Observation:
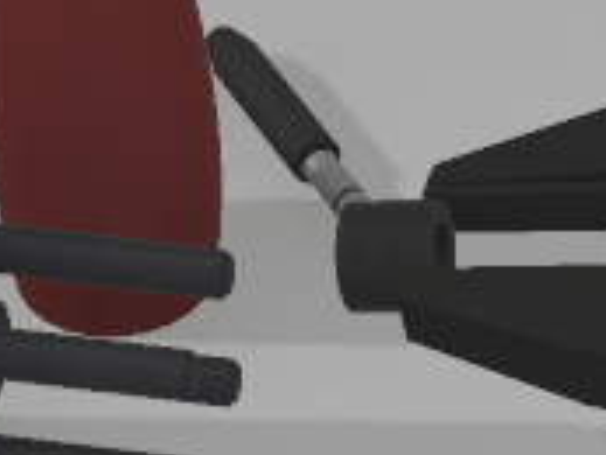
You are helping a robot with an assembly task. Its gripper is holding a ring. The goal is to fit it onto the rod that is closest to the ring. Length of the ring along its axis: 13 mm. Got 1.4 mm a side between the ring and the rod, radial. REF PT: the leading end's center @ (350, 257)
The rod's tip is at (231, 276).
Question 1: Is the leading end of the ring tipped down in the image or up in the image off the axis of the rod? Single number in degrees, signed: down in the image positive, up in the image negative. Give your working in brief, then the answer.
Leading end at (350, 257)
10 mm back along its center line: (418, 255)
If it were straight, that would be at (419, 265)
The difference has a component of 9.4 px up in the image
At about 7.07 px/mm, that's 9.4 / 7.07 = 1.3 mm
Its tail end leans asin(1.3 / 10) = 7° that way, so its leading end points down in the image
Answer: 7
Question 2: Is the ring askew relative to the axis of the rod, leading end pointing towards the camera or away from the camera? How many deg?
Away, 7°
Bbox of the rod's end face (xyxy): [227, 258, 235, 293]
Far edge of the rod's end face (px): (234, 276)
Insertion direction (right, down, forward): [-0.99, -0.12, 0.05]
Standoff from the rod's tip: 15.9 mm
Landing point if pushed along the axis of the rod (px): (239, 244)
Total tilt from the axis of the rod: 10°
